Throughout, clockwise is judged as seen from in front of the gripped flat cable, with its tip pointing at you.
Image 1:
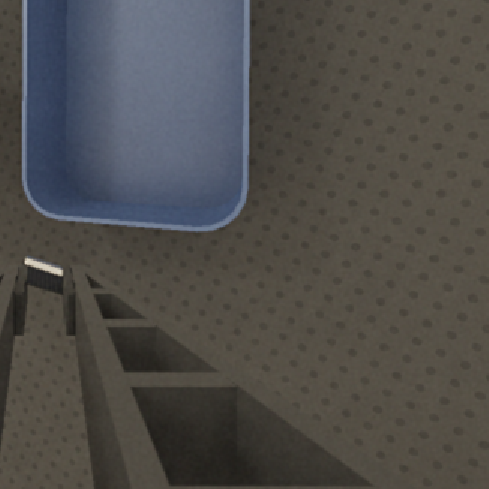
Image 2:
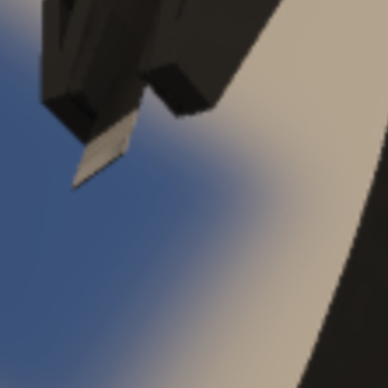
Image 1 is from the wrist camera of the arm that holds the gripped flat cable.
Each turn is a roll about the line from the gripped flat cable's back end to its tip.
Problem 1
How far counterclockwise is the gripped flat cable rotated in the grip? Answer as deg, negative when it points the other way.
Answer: +18.4
